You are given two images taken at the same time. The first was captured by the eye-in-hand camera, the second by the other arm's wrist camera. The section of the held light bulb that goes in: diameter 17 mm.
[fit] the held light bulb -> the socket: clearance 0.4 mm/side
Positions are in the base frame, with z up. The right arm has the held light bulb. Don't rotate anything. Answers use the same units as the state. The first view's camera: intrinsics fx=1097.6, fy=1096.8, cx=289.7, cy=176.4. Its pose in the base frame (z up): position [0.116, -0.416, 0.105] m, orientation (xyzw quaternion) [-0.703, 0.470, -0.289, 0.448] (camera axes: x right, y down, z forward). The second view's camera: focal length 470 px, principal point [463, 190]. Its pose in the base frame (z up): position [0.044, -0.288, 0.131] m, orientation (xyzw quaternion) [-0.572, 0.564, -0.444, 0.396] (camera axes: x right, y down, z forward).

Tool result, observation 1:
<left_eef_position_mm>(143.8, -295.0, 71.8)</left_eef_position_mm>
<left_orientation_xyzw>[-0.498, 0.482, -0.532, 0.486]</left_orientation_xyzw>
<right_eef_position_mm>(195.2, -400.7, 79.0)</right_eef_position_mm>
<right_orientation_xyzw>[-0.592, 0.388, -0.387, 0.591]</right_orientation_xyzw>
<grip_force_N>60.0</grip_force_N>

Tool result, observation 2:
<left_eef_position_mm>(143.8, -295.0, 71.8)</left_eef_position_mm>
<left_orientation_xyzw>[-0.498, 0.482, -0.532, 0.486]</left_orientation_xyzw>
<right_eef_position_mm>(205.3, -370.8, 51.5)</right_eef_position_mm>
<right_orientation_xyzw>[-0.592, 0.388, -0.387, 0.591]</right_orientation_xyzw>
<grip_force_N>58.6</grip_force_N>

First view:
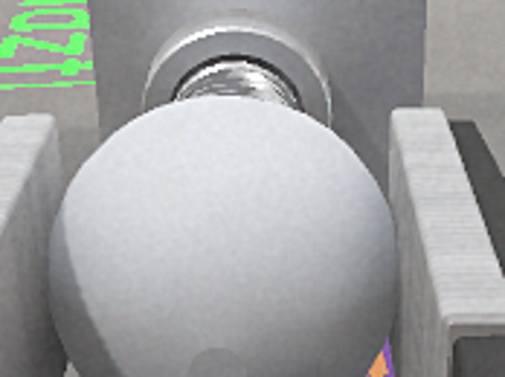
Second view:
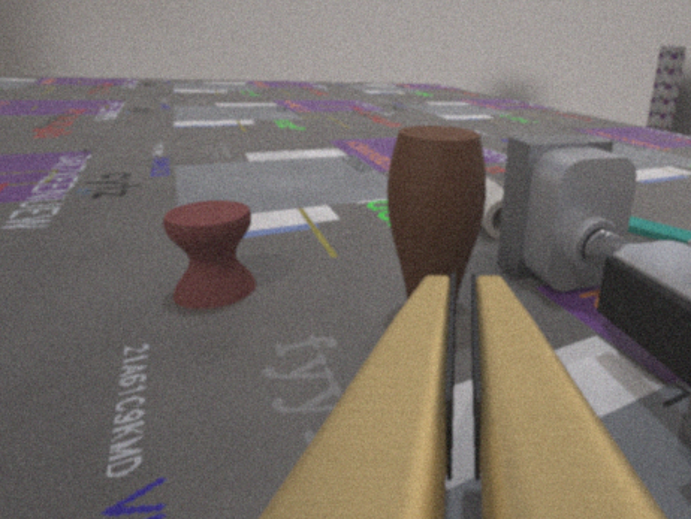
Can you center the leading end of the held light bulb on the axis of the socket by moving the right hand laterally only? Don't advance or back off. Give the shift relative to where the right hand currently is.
(0.0, 0.0, -0.3)

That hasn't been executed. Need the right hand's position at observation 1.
(195.2, -400.7, 79.0)
